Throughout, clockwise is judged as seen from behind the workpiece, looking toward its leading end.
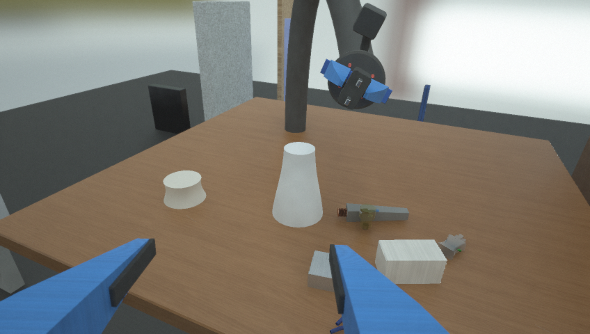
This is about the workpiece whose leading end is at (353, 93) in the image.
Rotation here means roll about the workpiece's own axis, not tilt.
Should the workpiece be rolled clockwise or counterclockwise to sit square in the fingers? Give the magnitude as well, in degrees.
4.9° clockwise
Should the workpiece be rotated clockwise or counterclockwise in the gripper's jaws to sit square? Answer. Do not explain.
Clockwise
